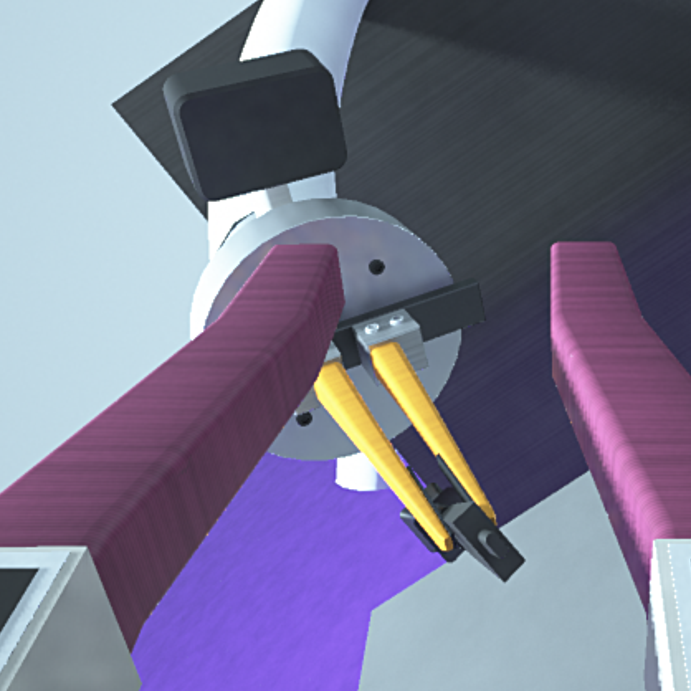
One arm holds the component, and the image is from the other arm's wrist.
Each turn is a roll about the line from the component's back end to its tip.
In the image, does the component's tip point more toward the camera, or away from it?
toward
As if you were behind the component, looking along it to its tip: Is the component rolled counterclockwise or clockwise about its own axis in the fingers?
clockwise
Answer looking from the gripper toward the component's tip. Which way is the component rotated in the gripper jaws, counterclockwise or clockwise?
clockwise
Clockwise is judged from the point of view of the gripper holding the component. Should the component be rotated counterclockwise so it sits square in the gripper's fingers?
yes
